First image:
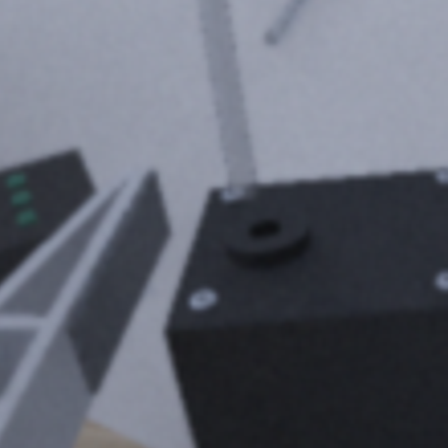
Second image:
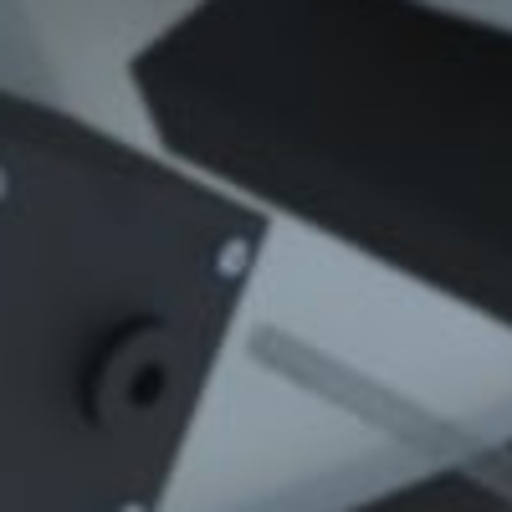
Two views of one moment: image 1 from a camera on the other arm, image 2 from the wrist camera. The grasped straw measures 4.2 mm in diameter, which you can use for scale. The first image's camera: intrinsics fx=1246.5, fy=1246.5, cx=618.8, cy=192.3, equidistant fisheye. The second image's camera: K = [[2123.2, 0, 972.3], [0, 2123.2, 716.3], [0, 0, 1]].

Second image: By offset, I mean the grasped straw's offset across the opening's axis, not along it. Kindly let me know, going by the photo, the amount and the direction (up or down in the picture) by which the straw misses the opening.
Up, 10.1 mm
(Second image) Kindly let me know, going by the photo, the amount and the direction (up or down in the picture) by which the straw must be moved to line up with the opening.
Down, 10.1 mm
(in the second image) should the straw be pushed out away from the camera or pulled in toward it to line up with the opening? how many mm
pushed out away from the camera, 2.3 mm
